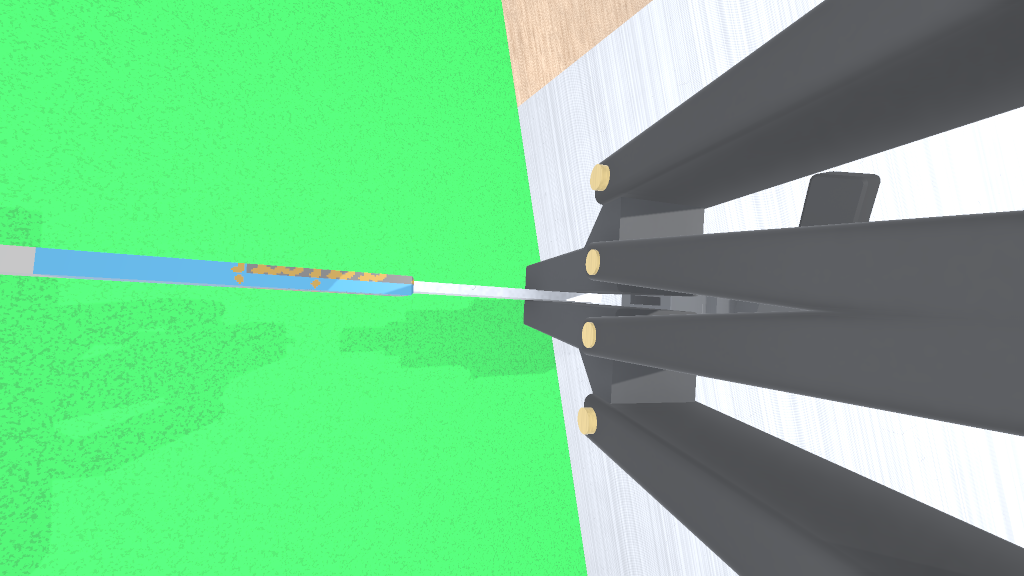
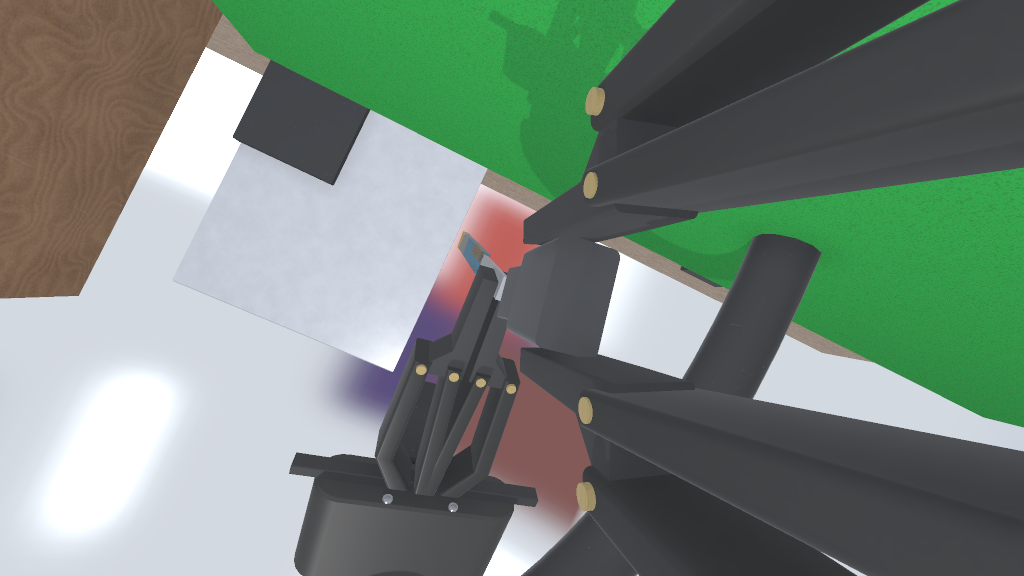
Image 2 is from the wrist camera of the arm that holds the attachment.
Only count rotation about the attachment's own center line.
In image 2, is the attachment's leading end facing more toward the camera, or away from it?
away
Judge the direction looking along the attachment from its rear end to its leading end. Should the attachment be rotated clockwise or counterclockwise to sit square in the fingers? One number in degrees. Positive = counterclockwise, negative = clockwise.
13.4
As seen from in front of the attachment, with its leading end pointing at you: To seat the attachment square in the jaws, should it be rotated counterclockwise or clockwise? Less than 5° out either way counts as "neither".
clockwise
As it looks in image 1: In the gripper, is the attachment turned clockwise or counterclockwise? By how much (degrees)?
13.4° counterclockwise
